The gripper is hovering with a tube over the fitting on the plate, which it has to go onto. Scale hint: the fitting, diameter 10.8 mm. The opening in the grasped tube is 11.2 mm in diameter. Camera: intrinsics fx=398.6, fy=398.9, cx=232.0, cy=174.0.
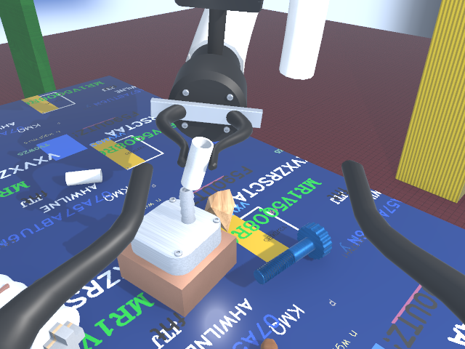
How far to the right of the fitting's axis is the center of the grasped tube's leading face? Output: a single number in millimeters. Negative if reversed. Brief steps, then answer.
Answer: Lower end at [191, 183], fitting at [186, 189]
Gap along the axis ≈ 8.6 mm
Pushed straight on, it lands at [191, 193]
Its miss has a component of 5.4 px to the right
Scale that way ≈ 1.44 px/mm
Offset = 5.4 / 1.44 = 3.8 mm
Answer: 3.8
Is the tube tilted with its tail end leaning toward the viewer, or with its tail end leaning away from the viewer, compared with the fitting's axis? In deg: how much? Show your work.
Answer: Lower end at [191, 183]
30 mm back along its center line: [201, 148]
If it were straight, that would be at [188, 145]
The difference has a component of 2.6 px toward the viewer
At about 0.76 px/mm, that's 2.6 / 0.76 = 3.4 mm
Its tail end leans asin(3.4 / 30) = 7° that way, so its lower end points away from the viewer
Answer: 7 deg toward
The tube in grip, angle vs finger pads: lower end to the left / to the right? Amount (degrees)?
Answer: 11 deg left
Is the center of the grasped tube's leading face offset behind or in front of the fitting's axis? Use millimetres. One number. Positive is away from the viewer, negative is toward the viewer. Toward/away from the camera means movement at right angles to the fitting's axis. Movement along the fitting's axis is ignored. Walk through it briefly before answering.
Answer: Lower end at [191, 183], fitting at [186, 189]
Gap along the axis ≈ 8.6 mm
Pushed straight on, it lands at [191, 193]
Its miss has a component of 4.8 px toward the viewer
Scale that way ≈ 0.82 px/mm
Offset = 4.8 / 0.82 = 5.9 mm
Answer: -5.9
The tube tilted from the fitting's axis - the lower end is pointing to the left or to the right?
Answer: Left
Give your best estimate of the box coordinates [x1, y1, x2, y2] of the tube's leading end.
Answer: [180, 177, 200, 190]
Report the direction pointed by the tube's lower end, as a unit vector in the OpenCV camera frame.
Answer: [-0.28, 0.76, 0.58]
